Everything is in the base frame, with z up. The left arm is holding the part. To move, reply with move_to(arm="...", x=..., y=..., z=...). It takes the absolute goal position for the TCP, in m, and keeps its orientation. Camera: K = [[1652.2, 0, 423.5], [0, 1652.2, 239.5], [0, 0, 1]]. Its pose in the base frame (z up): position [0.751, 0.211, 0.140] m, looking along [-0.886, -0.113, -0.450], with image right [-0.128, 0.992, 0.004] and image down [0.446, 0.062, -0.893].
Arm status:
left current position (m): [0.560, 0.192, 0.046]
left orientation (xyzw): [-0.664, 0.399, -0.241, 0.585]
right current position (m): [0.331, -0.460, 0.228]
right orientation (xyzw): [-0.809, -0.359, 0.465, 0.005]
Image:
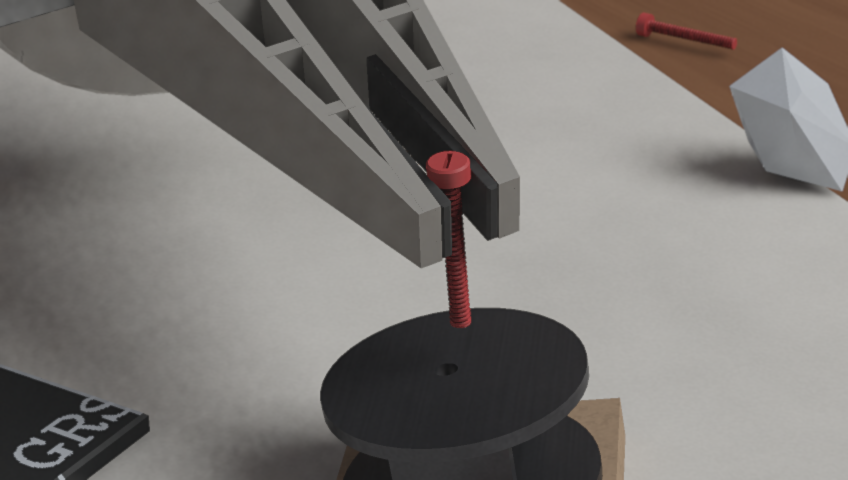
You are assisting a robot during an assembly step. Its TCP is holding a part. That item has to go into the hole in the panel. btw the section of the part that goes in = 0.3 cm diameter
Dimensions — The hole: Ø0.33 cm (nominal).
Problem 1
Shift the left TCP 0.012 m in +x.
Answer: move_to(arm="left", x=0.572, y=0.192, z=0.046)
